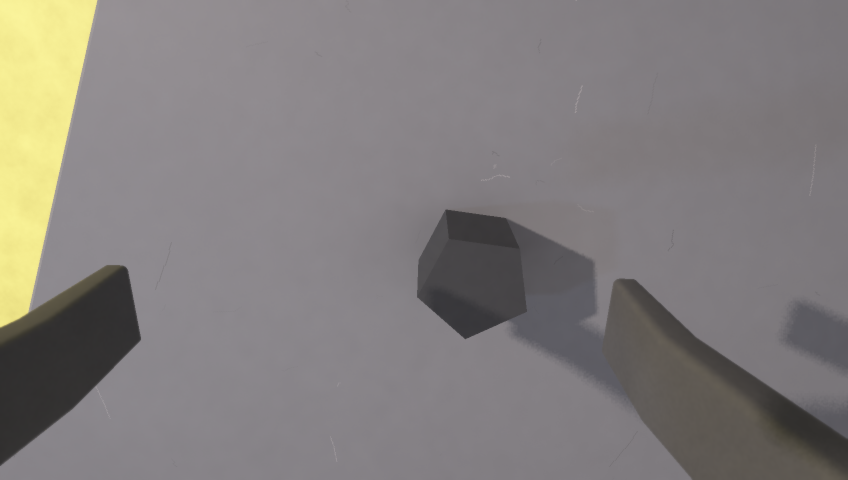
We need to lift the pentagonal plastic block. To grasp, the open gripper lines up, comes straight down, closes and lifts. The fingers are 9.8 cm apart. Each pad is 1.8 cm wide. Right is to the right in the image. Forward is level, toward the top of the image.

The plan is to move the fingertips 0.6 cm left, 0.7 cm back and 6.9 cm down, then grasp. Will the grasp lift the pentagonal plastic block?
No

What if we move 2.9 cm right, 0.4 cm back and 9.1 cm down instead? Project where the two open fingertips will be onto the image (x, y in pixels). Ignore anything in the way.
(343, 201) and (605, 208)

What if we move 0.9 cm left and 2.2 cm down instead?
(146, 263) and (543, 273)

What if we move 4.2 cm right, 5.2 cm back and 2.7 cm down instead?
(362, 420) and (698, 429)
